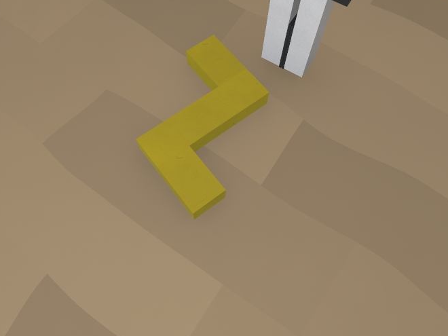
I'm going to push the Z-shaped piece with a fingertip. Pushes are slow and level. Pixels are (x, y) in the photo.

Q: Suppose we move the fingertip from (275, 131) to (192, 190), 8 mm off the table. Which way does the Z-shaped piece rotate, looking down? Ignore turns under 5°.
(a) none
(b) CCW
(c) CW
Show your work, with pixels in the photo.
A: In the photo, it goes mostly left.
The center of mass is at (204, 120).
The push's line passes below the center of mass.
Pushing left, below the center of mass, turns it clockwise.
Answer: c
